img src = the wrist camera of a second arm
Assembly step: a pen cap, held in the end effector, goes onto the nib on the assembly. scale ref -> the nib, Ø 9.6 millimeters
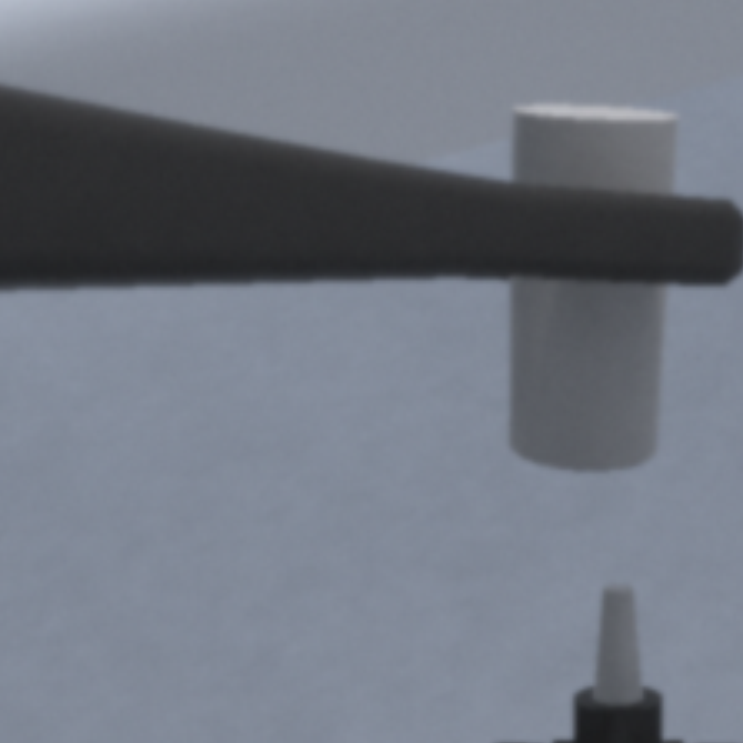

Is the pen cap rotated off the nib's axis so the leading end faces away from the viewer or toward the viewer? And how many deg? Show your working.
If it were straight, the pen cap would be seen about 83° from end-on
It's seen about 72° from end-on
Its back end leans 83 - 72 = 11° toward the viewer, so its leading end points away from the viewer
Answer: 11 deg away
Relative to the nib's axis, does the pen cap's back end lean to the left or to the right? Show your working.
Leading end at [583, 448]
20 mm back along its center line: [591, 218]
If it were straight, that would be at [582, 216]
The difference has a component of 10.1 px to the right
At about 11.75 px/mm, that's 10.1 / 11.75 = 0.9 mm
Its back end leans asin(0.9 / 20) = 3° that way, so its leading end points to the left
Answer: right
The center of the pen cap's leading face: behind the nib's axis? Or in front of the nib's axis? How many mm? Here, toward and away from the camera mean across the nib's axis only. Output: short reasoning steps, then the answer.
Leading end at [583, 448], nib at [618, 587]
Gap along the axis ≈ 13.2 mm
Pushed straight on, it lands at [583, 590]
Its miss has a component of 2.3 px toward the viewer
Scale that way ≈ 2.46 px/mm
Offset = 2.3 / 2.46 = 0.9 mm
Answer: 0.9 mm in front
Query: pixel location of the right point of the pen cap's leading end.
[657, 451]
